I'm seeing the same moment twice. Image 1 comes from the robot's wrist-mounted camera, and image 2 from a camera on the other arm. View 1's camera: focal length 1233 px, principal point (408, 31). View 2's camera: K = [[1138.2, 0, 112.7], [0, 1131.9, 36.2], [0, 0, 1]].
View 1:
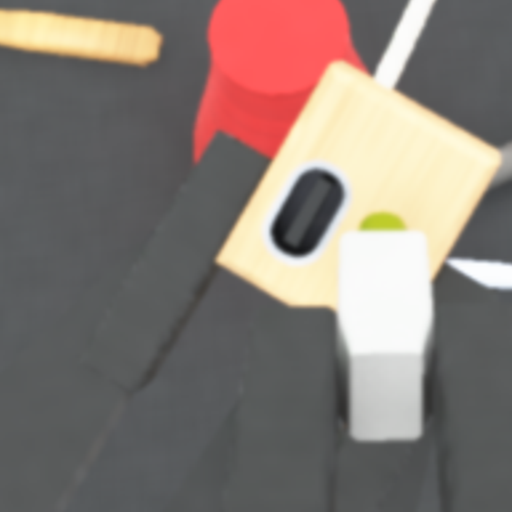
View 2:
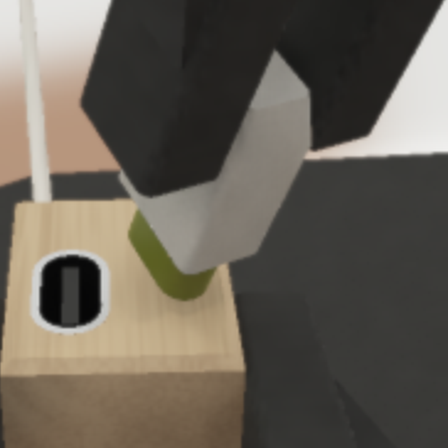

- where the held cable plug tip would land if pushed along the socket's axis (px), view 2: (166, 281)
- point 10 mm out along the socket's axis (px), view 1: (296, 224)
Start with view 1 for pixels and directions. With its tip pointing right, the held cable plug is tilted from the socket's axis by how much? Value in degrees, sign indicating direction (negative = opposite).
-5.2
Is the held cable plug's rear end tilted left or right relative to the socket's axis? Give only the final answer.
right
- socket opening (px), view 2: (70, 290)
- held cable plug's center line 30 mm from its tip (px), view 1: (385, 379)
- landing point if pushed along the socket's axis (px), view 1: (384, 247)
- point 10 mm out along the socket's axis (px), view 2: (68, 224)
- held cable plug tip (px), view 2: (167, 258)
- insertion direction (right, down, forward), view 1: [0.06, 0.00, 1.00]
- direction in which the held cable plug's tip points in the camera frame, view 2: [-0.23, 0.73, 0.64]
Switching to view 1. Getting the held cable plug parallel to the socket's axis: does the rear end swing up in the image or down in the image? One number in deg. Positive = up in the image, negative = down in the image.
18.6
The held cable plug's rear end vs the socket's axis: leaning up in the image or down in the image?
down
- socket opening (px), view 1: (307, 213)
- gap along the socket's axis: 3.5 mm
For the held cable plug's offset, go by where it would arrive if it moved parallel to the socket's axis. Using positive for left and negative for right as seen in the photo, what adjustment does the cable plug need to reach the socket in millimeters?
+10.9 mm
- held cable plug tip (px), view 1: (382, 252)
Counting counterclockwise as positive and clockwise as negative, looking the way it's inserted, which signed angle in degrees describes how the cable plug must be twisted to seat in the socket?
-29.6°
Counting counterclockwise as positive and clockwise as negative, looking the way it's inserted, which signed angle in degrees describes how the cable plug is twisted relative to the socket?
29.6°
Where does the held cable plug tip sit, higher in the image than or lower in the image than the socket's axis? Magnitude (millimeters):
lower, 4.8 mm
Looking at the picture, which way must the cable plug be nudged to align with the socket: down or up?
Up
